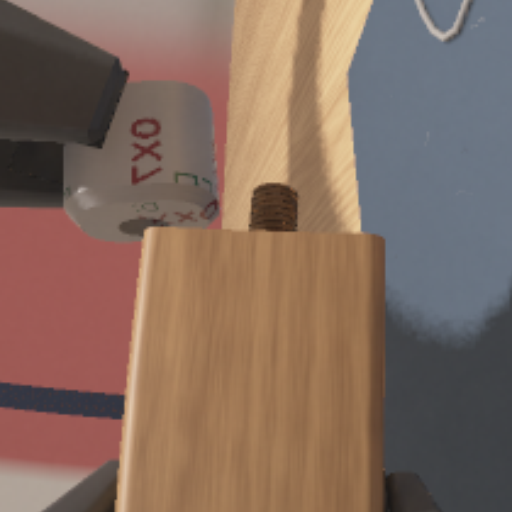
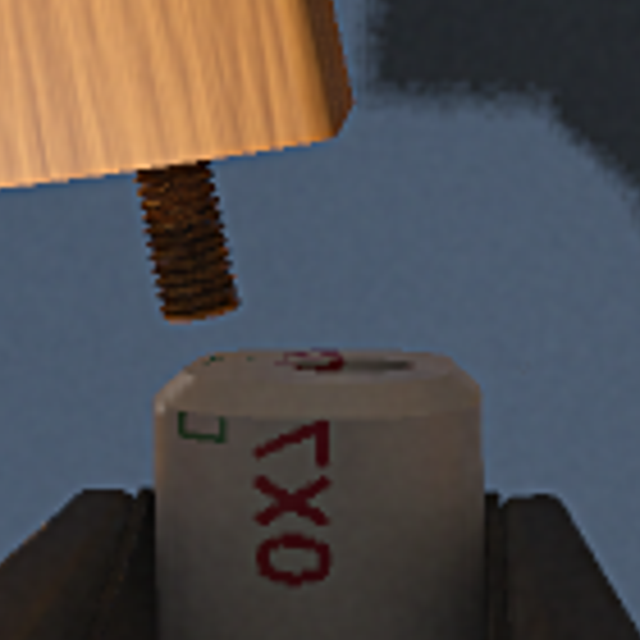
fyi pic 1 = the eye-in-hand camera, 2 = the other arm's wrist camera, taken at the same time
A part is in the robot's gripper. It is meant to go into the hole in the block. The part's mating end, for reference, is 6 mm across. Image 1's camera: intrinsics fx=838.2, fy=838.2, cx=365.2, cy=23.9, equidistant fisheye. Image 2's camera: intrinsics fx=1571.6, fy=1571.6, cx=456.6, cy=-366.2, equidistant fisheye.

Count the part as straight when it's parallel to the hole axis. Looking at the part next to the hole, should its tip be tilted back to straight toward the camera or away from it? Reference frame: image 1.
Its tip should be tilted back toward the camera.
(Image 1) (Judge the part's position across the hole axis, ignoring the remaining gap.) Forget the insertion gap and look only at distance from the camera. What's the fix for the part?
Move it away from the camera.
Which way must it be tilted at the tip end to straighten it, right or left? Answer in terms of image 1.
left
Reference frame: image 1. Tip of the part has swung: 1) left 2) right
2
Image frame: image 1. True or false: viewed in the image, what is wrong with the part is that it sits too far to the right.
True
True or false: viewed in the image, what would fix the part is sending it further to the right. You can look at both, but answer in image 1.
False
